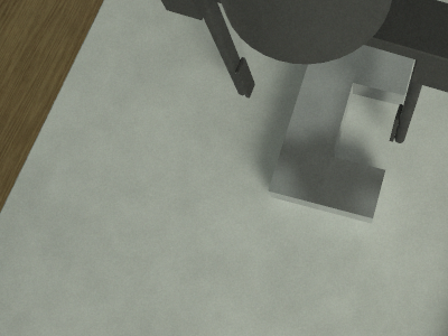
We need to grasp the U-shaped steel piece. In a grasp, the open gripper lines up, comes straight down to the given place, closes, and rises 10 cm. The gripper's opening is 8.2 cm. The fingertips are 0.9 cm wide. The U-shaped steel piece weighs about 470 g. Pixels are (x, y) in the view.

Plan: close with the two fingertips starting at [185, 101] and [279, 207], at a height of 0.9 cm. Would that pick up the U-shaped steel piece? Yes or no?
No
